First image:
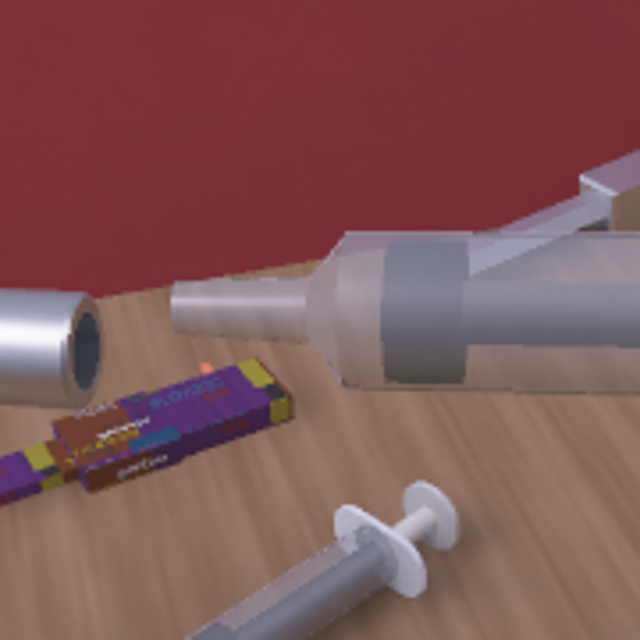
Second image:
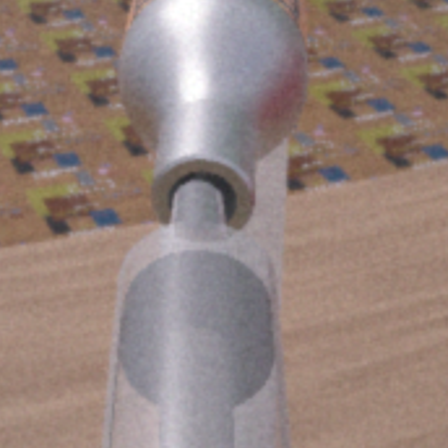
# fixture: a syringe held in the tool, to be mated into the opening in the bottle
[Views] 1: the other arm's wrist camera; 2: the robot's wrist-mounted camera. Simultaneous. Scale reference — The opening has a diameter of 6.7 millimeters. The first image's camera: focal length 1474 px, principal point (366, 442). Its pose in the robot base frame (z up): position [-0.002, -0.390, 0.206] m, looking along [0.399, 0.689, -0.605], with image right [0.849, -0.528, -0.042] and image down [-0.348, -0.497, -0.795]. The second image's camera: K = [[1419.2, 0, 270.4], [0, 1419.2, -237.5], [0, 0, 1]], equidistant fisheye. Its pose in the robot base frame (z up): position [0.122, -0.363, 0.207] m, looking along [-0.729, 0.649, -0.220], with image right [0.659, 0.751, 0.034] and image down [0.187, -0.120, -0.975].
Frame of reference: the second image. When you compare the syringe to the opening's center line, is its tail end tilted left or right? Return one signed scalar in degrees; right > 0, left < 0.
2
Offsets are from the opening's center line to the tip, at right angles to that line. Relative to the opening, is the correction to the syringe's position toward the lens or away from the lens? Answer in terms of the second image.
Away from the lens
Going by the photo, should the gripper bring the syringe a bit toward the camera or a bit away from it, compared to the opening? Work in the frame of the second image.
A bit away from the camera, 5 mm.
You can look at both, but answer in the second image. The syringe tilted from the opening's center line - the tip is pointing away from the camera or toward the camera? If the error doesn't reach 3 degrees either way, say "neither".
neither
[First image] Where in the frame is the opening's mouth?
(86, 351)
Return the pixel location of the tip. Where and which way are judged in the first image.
(177, 308)
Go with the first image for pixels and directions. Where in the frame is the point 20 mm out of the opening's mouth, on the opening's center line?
(316, 365)
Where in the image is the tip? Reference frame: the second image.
(198, 202)
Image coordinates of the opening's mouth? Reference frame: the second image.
(202, 201)
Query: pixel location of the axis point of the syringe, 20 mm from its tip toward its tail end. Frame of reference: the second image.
(197, 328)
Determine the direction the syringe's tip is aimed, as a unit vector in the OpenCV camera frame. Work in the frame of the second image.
[-0.04, -0.20, 0.98]
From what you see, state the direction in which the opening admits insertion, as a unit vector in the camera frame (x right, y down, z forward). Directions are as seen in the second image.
[0.00, -0.22, 0.98]
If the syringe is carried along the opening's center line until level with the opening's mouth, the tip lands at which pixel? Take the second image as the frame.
(202, 156)
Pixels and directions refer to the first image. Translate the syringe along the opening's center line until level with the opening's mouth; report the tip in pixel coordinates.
(76, 302)
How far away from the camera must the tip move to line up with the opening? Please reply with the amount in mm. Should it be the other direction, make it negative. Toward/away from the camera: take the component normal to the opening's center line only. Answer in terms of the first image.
3
